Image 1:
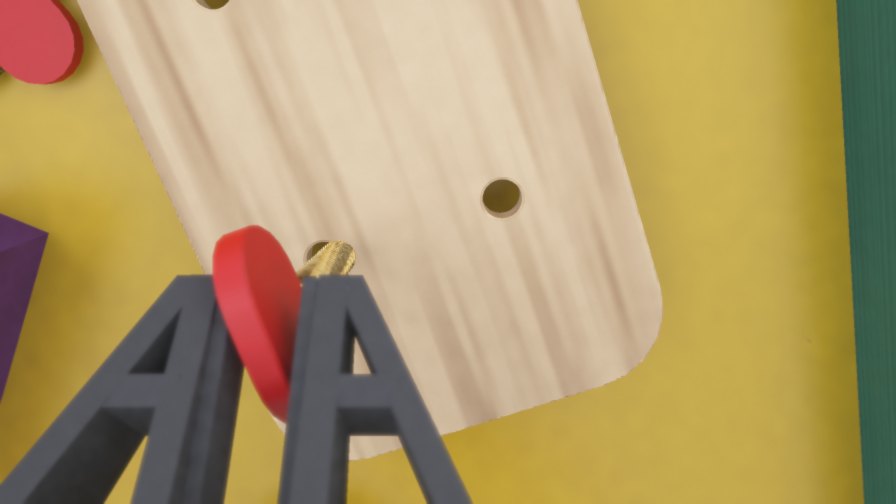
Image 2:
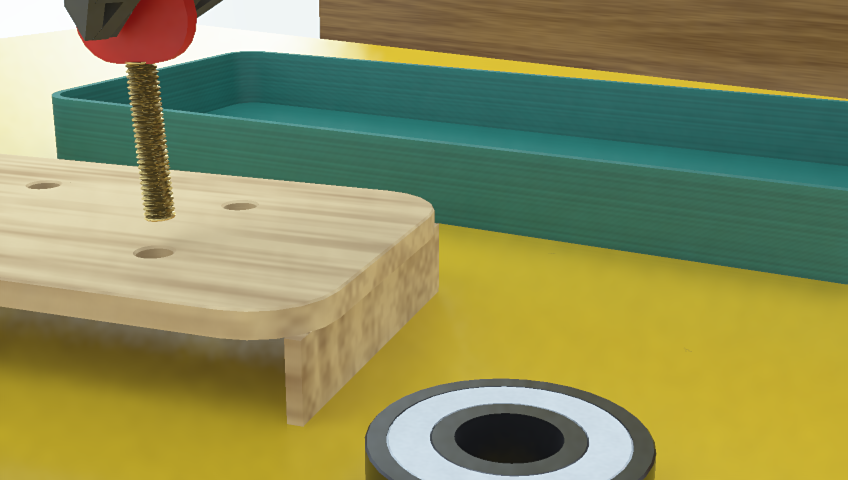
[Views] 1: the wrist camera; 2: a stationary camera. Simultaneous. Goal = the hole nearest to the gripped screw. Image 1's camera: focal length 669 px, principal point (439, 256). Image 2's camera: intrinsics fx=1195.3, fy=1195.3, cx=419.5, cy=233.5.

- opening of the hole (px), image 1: (324, 261)
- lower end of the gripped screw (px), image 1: (339, 256)
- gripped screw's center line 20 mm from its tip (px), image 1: (312, 285)
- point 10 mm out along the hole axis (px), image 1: (313, 277)
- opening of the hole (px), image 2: (154, 251)
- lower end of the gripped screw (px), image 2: (160, 217)
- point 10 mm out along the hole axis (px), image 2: (151, 200)
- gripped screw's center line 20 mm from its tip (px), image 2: (147, 113)
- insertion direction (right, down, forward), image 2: [0.00, 0.95, 0.30]
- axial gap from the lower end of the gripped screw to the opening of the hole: 5.3 mm
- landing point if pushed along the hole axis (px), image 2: (162, 244)
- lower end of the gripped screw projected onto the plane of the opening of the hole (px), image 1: (344, 248)
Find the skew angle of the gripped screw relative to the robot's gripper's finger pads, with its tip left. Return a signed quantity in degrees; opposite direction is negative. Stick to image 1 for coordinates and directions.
-3
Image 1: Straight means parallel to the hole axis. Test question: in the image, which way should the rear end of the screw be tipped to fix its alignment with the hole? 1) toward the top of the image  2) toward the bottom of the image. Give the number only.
2
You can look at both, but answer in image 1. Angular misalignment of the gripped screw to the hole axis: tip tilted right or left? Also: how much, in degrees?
1 degree right
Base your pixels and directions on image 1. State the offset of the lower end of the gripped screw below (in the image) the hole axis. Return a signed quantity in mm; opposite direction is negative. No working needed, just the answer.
-2.3
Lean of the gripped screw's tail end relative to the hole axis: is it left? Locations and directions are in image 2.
yes
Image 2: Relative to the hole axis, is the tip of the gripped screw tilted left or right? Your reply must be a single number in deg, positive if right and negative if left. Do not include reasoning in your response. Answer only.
3
